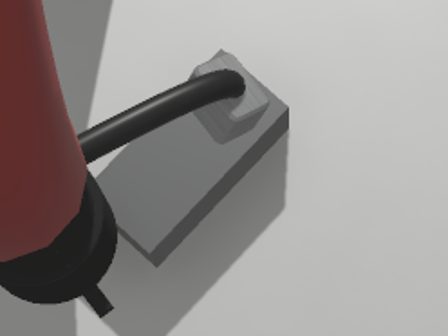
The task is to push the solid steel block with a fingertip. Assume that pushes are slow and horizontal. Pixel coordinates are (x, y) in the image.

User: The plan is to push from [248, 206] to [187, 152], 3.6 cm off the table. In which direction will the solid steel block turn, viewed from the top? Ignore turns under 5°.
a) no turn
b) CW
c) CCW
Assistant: a
